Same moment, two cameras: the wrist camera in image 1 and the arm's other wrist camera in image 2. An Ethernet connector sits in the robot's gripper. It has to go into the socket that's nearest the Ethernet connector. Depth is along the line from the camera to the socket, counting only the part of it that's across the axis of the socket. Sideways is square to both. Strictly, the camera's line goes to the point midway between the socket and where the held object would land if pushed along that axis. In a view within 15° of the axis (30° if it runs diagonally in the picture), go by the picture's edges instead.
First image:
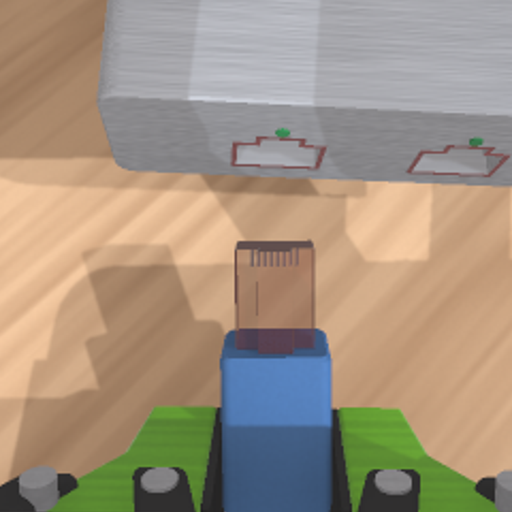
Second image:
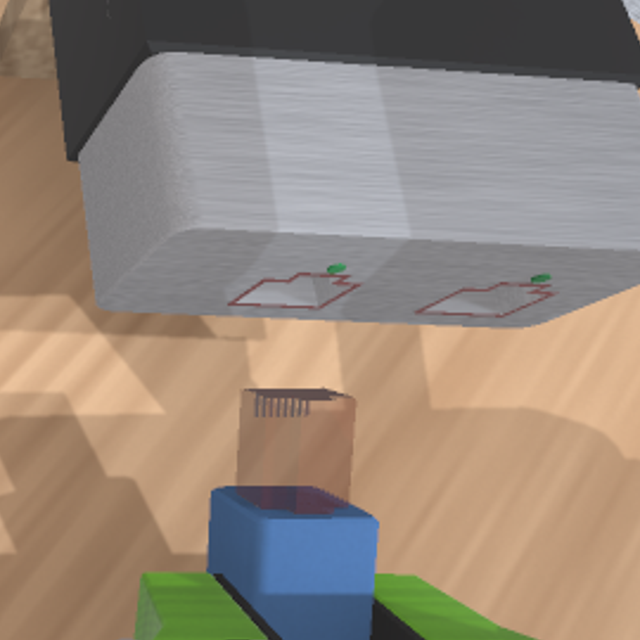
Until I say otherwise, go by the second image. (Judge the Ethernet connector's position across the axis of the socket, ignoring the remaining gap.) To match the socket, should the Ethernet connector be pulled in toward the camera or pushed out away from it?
Pulled in
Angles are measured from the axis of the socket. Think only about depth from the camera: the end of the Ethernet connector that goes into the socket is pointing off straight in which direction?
Toward the camera
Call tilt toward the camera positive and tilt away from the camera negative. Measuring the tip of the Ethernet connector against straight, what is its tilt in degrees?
+24.8°
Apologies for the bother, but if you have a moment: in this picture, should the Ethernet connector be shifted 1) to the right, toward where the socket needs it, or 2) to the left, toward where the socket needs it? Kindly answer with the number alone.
1
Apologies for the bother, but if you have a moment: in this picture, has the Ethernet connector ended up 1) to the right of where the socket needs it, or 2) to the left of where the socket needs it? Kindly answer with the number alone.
2
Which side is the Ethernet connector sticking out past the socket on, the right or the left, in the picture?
left
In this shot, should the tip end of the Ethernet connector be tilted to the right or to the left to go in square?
It should be tilted to the left.
